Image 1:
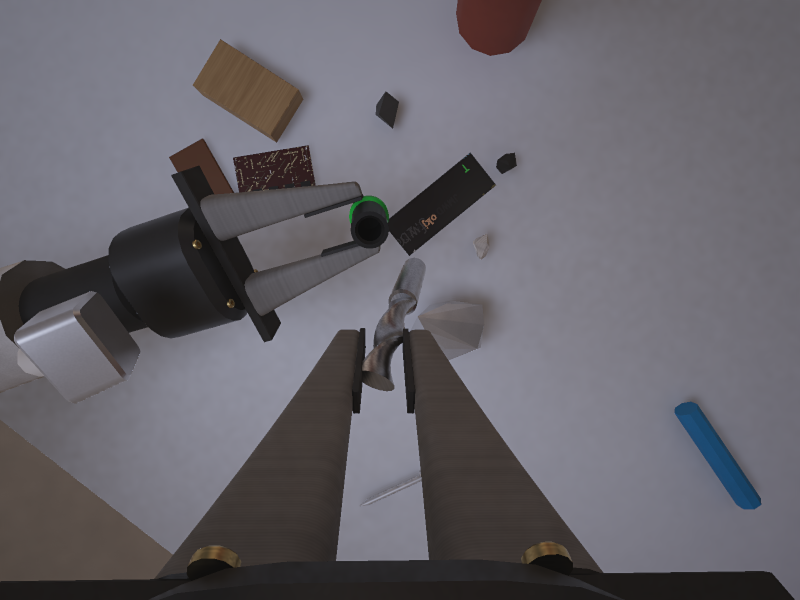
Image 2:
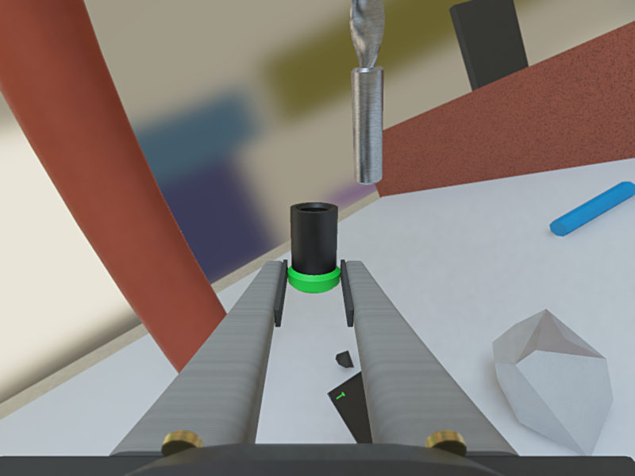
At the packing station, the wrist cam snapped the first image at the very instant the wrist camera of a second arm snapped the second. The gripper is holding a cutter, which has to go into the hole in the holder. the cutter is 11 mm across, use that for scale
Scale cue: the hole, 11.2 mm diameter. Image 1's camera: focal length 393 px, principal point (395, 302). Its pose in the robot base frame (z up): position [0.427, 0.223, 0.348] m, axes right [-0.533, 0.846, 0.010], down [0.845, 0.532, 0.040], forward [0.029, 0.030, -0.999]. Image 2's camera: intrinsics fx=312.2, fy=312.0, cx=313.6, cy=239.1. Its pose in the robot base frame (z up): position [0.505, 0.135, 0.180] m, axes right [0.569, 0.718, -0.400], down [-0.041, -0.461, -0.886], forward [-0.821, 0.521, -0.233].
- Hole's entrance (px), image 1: (369, 230)
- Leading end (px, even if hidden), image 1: (414, 268)
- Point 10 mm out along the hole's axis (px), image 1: (370, 236)
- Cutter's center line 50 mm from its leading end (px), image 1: (398, 314)
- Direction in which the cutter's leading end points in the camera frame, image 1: [0.16, -0.41, 0.90]
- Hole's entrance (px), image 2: (314, 207)
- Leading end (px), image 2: (368, 180)
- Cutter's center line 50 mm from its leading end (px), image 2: (367, 33)
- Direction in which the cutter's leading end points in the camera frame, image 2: [0.09, 0.85, 0.52]
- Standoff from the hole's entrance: 8 mm
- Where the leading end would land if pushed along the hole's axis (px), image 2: (367, 199)
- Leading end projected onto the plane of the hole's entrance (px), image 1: (412, 262)
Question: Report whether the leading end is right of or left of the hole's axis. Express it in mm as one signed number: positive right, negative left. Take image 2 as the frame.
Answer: 20
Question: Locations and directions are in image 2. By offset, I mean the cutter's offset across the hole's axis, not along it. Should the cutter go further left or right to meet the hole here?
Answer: left
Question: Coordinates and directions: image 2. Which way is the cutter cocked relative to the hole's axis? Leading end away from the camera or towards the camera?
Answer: Away
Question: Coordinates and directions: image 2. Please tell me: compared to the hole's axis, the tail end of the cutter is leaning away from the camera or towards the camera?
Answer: Towards
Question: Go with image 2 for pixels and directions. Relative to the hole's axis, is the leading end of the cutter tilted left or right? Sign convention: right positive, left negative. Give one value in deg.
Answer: 4
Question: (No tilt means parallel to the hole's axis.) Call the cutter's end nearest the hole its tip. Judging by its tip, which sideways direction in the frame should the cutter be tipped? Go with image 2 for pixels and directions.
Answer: Left
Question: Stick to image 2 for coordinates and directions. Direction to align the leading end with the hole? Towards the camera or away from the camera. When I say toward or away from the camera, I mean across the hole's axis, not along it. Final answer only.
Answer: Towards
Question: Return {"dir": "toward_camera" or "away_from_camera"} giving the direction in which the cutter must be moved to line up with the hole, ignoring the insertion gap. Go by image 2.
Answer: {"dir": "toward_camera"}
